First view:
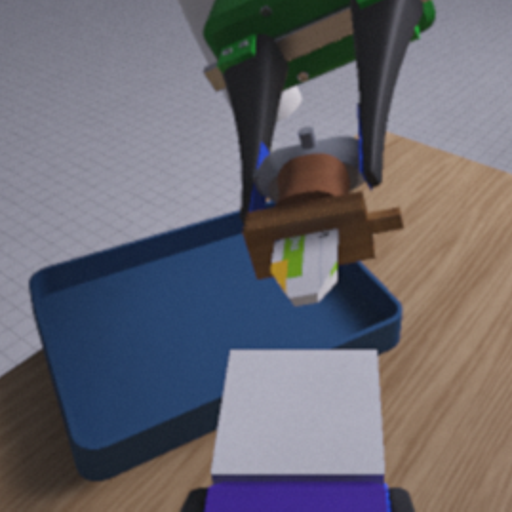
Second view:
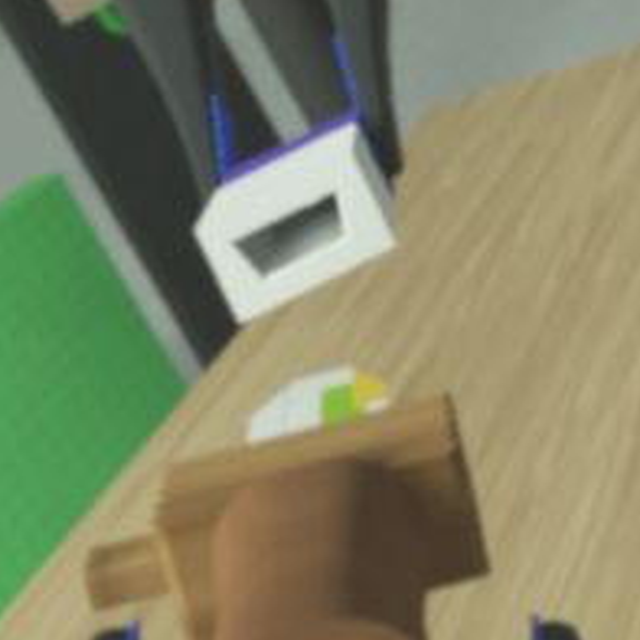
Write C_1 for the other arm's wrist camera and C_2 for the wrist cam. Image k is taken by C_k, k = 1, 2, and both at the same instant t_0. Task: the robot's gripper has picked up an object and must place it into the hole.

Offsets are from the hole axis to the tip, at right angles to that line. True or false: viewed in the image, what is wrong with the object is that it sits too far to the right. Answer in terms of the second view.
True
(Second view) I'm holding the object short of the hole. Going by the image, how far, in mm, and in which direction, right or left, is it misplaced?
7.9 mm, right
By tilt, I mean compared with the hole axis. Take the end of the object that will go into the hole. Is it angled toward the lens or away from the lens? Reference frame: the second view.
Toward the lens
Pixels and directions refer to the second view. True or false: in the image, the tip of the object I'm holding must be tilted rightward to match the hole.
True
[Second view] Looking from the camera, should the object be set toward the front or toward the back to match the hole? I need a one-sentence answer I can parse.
It should be set toward the front.
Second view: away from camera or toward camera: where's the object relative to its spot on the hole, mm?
away from camera, 8.2 mm
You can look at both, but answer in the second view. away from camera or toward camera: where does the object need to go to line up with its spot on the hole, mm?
toward camera, 8.2 mm
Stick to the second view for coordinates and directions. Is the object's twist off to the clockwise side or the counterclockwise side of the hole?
clockwise
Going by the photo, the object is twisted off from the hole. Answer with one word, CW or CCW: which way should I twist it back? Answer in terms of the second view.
CCW
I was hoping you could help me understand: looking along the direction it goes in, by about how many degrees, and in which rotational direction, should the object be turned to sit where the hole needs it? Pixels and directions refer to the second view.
13° counterclockwise
